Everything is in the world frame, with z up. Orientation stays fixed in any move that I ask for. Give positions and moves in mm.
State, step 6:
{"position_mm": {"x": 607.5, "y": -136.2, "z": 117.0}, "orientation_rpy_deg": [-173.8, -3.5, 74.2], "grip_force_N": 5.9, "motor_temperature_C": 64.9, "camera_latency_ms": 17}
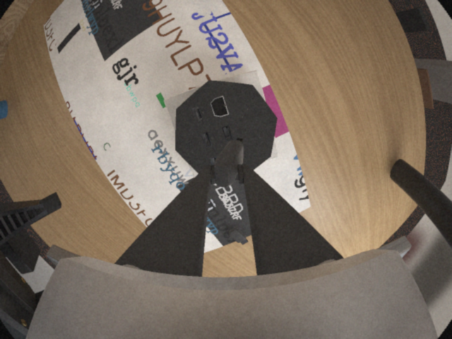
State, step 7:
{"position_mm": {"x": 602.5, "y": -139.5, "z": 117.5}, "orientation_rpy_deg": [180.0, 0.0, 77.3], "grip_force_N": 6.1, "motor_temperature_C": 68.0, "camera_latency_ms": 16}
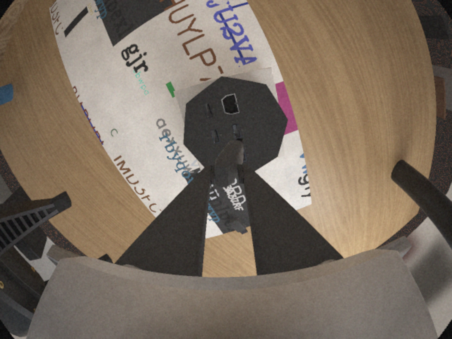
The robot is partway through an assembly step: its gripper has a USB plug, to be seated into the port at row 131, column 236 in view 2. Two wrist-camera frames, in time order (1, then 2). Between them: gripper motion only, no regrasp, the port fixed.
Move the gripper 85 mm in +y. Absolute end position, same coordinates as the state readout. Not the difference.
{"x": 602.5, "y": -54.5, "z": 117.5}
